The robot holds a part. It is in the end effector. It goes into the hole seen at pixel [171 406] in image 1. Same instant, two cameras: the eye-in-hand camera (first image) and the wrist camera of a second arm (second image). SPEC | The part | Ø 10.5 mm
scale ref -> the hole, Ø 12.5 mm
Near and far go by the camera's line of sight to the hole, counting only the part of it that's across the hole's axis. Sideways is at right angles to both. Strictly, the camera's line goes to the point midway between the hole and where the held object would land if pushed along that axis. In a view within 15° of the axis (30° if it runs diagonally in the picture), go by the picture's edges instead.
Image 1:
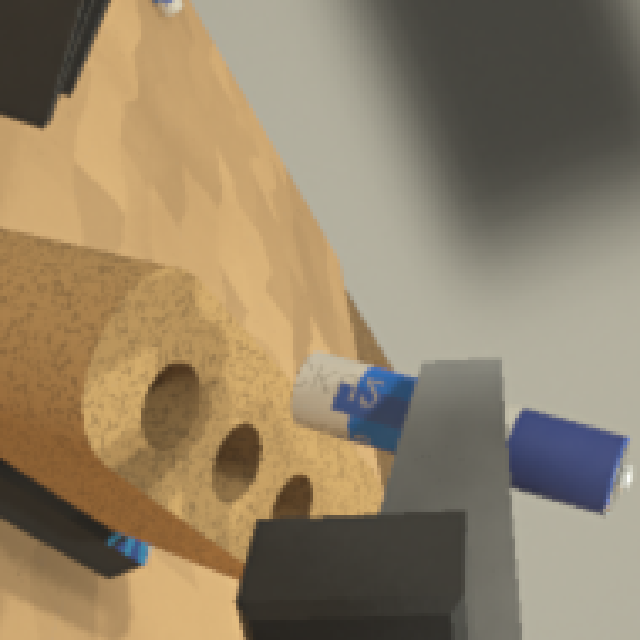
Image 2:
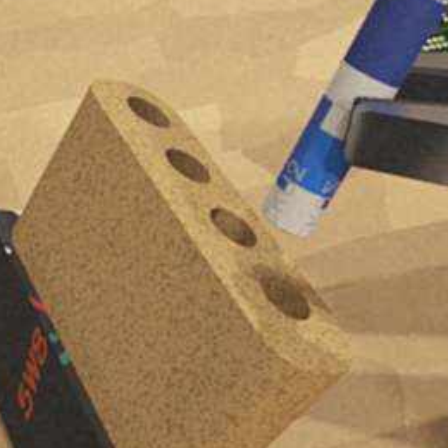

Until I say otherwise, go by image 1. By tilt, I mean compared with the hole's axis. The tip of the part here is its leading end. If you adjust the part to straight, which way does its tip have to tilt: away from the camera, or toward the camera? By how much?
Away from the camera, 9.3 degrees

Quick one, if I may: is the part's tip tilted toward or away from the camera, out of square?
Toward

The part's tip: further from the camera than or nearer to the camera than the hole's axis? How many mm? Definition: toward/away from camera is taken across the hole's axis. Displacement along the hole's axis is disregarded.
Further, 8.2 mm

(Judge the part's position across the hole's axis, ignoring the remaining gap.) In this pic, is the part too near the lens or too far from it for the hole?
Too far
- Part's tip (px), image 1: [306, 387]
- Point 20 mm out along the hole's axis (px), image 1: [290, 444]
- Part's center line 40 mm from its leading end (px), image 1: [589, 468]
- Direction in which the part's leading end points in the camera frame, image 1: [-0.94, -0.27, 0.22]
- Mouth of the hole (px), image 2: [285, 297]
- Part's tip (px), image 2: [285, 221]
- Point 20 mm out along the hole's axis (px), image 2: [349, 226]
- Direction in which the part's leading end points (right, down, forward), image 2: [-0.40, 0.79, 0.47]
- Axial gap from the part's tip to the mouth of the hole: 14.9 mm
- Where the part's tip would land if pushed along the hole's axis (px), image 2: [240, 276]
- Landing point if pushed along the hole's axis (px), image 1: [220, 363]
